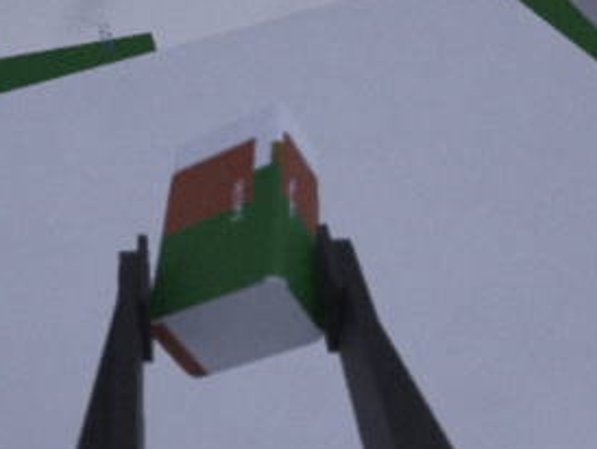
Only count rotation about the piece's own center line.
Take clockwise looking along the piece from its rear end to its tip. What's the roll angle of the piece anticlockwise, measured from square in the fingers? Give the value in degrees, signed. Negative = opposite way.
30
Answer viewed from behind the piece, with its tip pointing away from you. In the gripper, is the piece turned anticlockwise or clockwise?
Anticlockwise
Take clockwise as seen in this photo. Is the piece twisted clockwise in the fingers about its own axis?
No
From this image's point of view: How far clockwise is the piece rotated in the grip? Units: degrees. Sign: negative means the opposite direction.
-30
